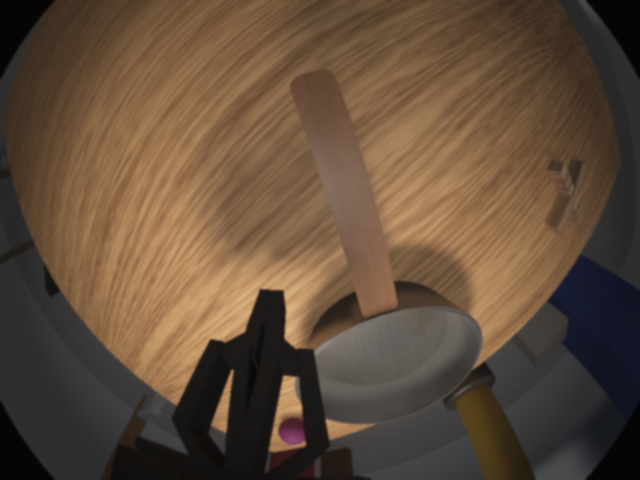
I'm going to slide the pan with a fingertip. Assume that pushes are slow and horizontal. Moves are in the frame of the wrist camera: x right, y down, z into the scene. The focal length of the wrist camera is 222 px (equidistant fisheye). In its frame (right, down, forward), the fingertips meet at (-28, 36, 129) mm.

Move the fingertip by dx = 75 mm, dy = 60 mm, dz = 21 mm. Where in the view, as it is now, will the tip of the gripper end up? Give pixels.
(380, 363)

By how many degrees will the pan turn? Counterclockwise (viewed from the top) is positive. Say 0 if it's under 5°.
0

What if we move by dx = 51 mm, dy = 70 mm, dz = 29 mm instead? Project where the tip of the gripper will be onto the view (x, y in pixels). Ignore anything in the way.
(347, 370)

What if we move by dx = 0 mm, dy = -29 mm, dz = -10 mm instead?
(268, 254)

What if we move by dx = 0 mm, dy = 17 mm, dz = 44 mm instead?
(285, 306)
